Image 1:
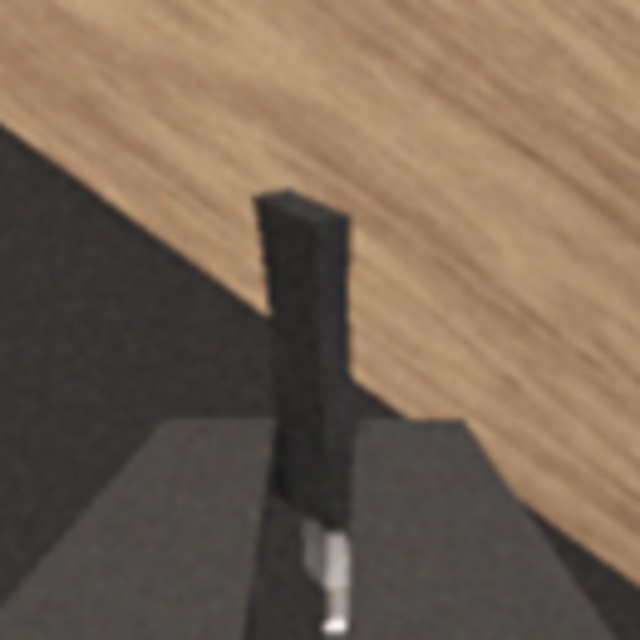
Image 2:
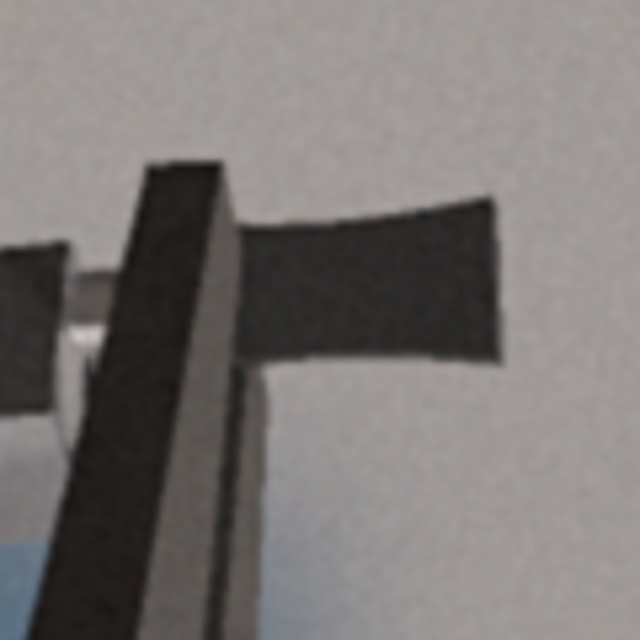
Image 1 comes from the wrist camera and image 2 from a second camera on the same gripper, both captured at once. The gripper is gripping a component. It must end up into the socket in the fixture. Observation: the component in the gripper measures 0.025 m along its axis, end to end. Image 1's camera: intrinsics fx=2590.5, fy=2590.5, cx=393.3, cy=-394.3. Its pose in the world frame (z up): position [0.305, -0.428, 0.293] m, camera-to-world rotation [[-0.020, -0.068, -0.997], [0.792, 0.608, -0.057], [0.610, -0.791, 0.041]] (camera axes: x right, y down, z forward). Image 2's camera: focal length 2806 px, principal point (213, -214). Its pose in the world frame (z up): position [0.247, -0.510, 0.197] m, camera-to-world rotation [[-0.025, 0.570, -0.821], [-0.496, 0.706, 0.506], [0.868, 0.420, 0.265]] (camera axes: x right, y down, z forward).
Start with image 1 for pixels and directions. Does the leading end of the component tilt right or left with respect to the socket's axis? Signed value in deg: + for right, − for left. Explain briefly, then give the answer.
Leading end at (325, 578)
20 mm back along its center line: (305, 280)
If it were straight, that would be at (311, 273)
The difference has a component of 5.9 px left
At about 15.08 px/mm, that's 5.9 / 15.08 = 0.4 mm
Its back end leans asin(0.4 / 20) = 1° that way, so its leading end points right
Answer: 1
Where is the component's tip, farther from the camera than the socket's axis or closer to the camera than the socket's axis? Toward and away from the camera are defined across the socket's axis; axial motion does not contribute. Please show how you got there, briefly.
Image 1: leading end at (325, 578), socket at (407, 584)
Image 2: leading end at (72, 304), socket at (86, 384)
Let g be the gap along the axis, d the offset away from image 1's camera, and s the offset to the right in image 1
s ≈ -5.4 mm
In image 1 it looks 0.6 mm out along the axis: 0.95 g + 0.3 d = 0.6
In image 2 it looks -4.6 mm across the axis (down is positive): -0.75 d + 0.66 s = -4.6
Solving: g = 0.2 mm, d = 1.4 mm
Answer: Farther
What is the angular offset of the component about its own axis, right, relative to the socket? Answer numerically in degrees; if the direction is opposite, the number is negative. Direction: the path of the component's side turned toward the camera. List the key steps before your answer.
Across its leading end, its midline runs from (318, 581) to (333, 576)
Matched to the socket, that would run from (317, 579) to (334, 578)
So it's rolled about 29° right
Answer: 29
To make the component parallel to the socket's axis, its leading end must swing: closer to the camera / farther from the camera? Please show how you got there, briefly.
Leading end at (325, 578)
20 mm back along its center line: (305, 280)
If it were straight, that would be at (311, 273)
The difference has a component of 5.0 px closer to the camera
At about 3.08 px/mm, that's 5.0 / 3.08 = 1.6 mm
Its back end leans asin(1.6 / 20) = 5° that way, so its leading end points farther from the camera
Answer: Closer
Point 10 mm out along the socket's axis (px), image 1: (400, 430)
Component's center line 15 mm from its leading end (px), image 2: (324, 290)
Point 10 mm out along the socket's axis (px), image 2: (253, 367)
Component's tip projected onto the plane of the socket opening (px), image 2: (68, 304)
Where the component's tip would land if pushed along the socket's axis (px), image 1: (325, 582)
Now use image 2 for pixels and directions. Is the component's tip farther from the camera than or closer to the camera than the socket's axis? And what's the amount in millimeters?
3.0 mm closer
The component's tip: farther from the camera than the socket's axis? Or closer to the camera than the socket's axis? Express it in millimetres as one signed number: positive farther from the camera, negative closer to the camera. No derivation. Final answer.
-3.0
